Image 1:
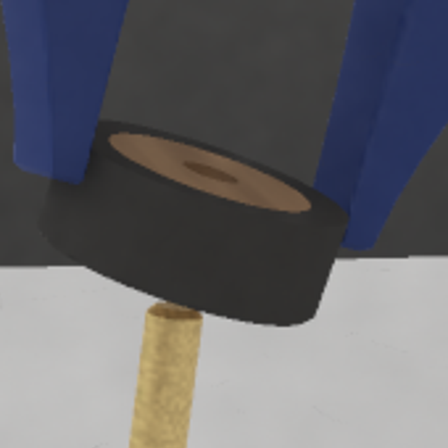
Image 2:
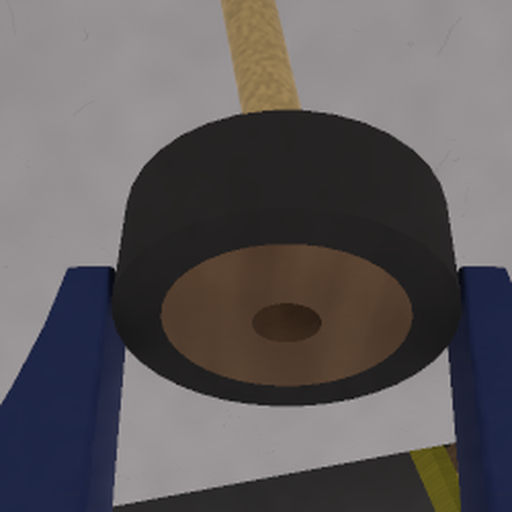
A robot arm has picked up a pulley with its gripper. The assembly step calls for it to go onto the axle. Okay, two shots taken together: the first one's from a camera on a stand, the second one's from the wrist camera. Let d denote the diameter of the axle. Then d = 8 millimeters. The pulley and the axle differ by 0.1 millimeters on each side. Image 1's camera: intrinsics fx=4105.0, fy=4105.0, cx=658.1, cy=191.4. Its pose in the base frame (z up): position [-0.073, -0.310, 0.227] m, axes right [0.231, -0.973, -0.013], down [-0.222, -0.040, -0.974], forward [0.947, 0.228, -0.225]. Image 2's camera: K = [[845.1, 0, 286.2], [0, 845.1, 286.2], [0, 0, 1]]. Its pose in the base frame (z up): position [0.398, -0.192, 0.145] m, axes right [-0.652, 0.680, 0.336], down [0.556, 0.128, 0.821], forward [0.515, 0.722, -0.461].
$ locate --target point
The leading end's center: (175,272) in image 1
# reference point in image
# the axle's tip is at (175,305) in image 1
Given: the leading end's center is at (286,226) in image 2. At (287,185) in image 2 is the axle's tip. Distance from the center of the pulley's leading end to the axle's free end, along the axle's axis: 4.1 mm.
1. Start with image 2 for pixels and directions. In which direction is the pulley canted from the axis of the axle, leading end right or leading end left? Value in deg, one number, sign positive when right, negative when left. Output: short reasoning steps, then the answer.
Leading end at (286,226)
10 mm back along its center line: (286,289)
If it were straight, that would be at (300,293)
The difference has a component of 12.7 px left
At about 8.22 px/mm, that's 12.7 / 8.22 = 1.5 mm
Its rear end leans asin(1.5 / 10) = 9° that way, so its leading end points right
=> 9
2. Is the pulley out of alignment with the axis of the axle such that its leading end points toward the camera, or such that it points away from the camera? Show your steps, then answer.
Leading end at (286,226)
10 mm back along its center line: (286,289)
If it were straight, that would be at (300,293)
The difference has a component of 5.2 px toward the camera
At about 4.04 px/mm, that's 5.2 / 4.04 = 1.3 mm
Its rear end leans asin(1.3 / 10) = 7° that way, so its leading end points away from the camera
=> away
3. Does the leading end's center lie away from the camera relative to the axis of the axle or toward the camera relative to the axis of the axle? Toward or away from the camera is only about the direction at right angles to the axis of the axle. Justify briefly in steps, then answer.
Image 2: leading end at (286,226), axle at (287,185)
Image 1: leading end at (175,272), axle at (175,305)
Let g be the gap along the axis, d the offset away from image 2's camera, and s the offset to the right in image 2
s ≈ -1.2 mm
In image 2 it looks 5.1 mm out along the axis: 0.8 g + 0.59 d = 5.1
In image 1 it looks 4.6 mm out along the axis: 0.98 g + 0.16 d - 0.1 s = 4.6
Solving: g = 4.1 mm, d = 3.1 mm
=> away
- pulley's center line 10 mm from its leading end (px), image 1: (198,205)
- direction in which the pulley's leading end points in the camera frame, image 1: [-0.34, 0.93, 0.15]
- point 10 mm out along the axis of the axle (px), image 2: (301,250)
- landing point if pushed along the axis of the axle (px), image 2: (281,201)
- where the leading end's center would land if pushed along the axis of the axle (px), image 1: (171,300)
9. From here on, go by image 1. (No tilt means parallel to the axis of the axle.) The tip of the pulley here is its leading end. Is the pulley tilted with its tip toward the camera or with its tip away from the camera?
It's tilted 2° with its tip away from the camera.
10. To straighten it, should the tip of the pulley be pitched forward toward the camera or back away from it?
The tip should be pitched forward toward the camera.
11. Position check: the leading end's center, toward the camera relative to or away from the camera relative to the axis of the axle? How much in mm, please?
away, 3.2 mm
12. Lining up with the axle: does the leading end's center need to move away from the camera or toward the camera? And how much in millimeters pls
toward, 3.2 mm
